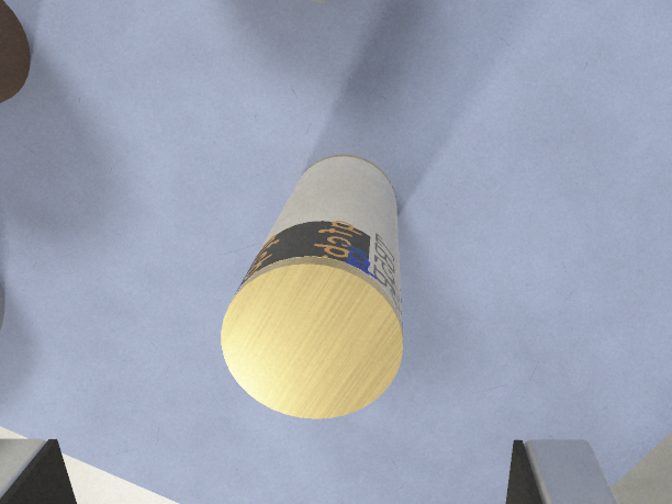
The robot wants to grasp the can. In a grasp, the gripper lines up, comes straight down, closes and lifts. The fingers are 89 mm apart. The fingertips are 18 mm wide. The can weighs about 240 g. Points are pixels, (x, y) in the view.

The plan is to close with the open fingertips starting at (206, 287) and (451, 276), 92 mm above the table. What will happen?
It's held firmly, and lifts cleanly.
